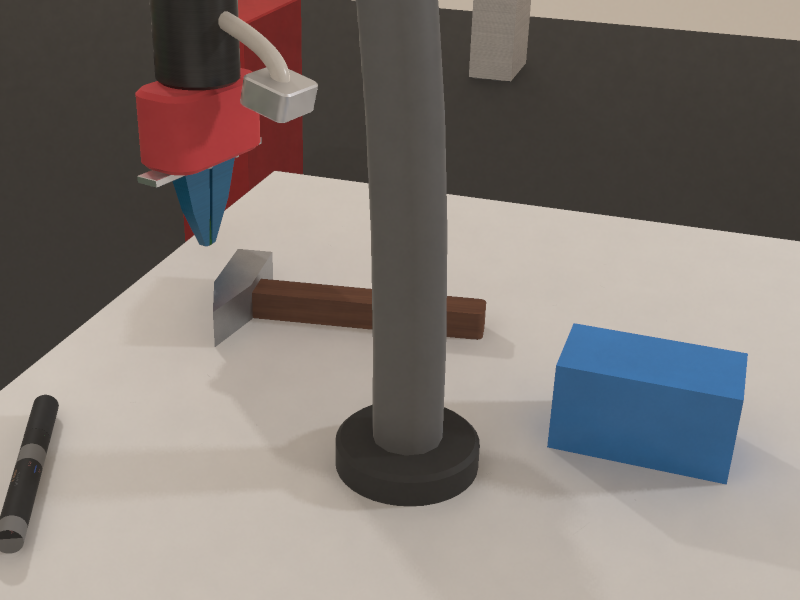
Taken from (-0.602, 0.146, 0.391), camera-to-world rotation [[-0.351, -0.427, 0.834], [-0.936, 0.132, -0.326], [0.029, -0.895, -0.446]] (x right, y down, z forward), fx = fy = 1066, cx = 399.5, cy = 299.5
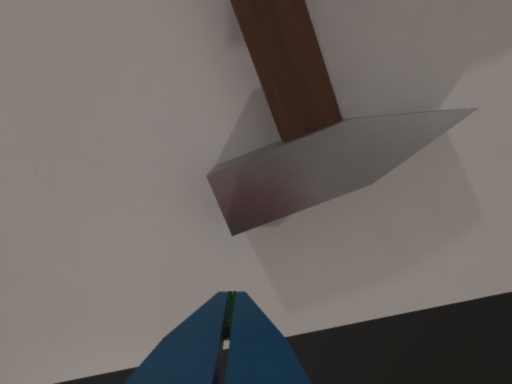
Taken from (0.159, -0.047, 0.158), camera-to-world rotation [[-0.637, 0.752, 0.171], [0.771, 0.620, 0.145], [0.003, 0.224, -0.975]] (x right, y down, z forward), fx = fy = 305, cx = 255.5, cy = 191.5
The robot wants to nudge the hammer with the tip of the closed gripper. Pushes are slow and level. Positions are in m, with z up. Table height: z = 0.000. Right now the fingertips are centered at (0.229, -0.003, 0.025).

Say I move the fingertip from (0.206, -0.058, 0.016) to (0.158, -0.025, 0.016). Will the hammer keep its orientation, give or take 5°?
Yes
